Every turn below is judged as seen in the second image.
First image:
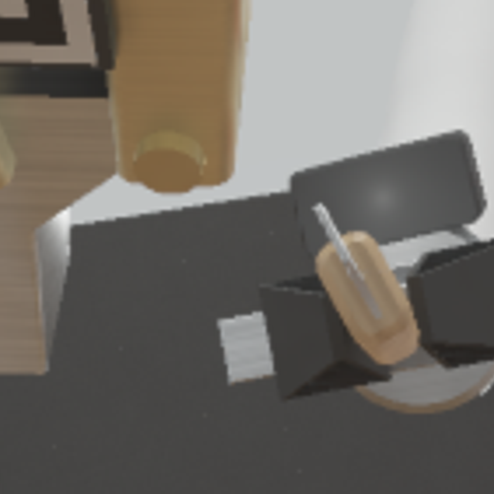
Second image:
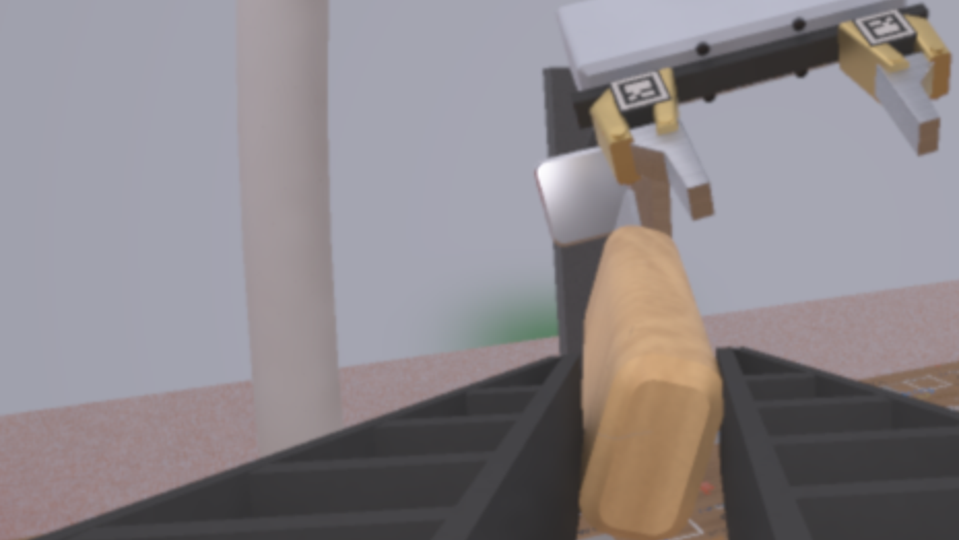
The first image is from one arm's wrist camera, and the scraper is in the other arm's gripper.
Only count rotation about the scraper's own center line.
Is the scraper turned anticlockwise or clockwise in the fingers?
Clockwise
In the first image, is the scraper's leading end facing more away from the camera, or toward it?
Toward
